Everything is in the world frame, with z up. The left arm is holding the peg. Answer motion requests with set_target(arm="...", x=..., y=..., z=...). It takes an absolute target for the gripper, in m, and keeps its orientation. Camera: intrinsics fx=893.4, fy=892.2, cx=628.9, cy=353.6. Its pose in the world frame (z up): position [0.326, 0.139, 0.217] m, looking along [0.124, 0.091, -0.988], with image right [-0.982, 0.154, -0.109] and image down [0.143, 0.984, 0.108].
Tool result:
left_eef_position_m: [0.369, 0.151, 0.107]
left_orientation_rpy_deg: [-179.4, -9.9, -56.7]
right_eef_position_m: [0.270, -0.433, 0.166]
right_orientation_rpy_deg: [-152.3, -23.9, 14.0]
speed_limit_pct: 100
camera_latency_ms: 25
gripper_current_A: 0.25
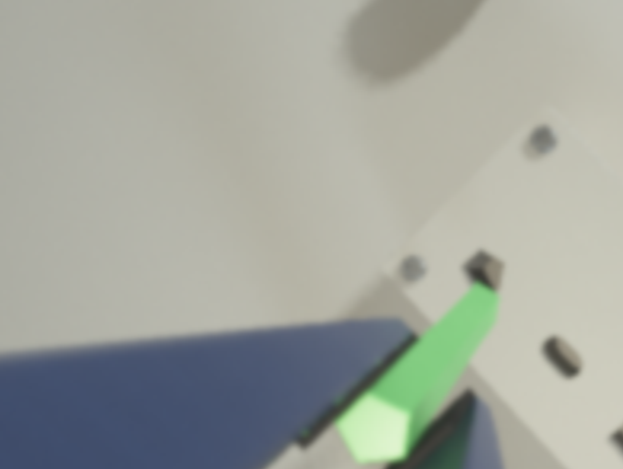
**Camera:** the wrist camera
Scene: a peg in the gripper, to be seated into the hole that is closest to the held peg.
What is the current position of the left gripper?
[0.369, 0.151, 0.107]
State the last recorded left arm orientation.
[-179.4, -9.9, -56.7]
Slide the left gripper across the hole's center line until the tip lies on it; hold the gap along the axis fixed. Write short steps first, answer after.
Now at [0.369, 0.151, 0.107]
Move by [0.002, -0.007, 0.000]
x: 0.369 + 0.002 = 0.371
y: 0.151 - 0.007 = 0.144
z: 0.107 + 0.000 = 0.107
Final answer: set_target(arm="left", x=0.371, y=0.144, z=0.107)
